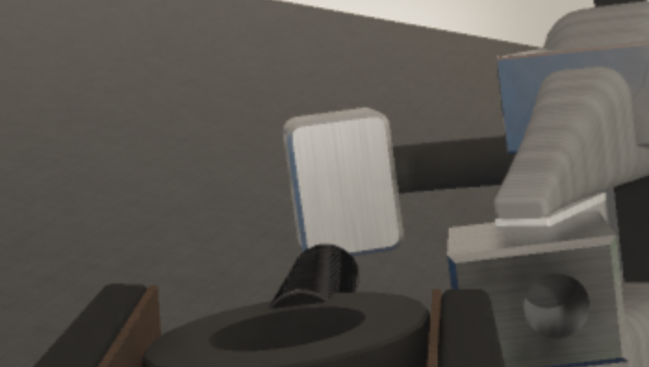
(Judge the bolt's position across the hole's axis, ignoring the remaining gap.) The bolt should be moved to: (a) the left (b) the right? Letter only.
b
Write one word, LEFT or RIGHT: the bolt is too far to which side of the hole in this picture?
LEFT
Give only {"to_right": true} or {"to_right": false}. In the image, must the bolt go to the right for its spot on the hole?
{"to_right": true}
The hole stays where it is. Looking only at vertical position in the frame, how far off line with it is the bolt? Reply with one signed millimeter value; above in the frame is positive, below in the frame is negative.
+10 mm
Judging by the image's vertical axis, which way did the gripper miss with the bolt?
Up
